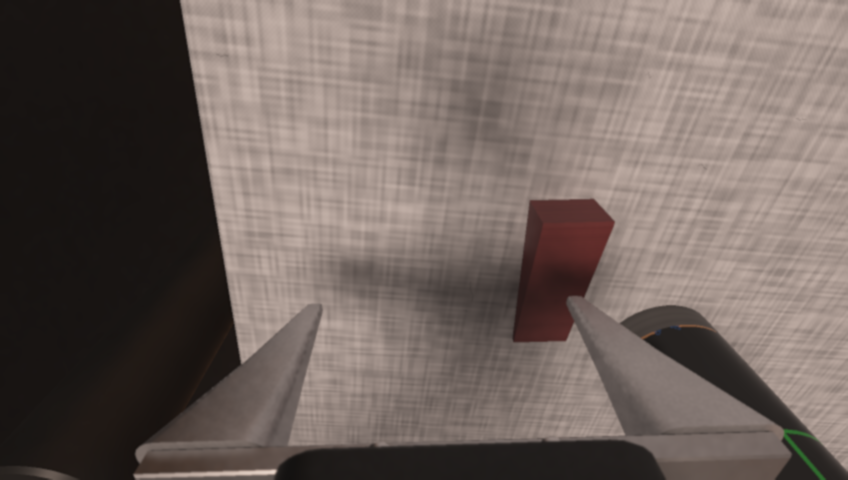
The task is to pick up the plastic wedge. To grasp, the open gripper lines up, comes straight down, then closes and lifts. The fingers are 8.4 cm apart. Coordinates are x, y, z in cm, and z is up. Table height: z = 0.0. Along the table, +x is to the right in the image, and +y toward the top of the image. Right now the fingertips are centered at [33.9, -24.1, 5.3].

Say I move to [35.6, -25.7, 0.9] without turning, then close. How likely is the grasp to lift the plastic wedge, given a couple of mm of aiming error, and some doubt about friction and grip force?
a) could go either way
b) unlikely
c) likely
b

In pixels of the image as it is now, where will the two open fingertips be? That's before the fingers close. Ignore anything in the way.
[383, 272] and [567, 267]

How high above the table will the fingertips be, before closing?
0.9 cm
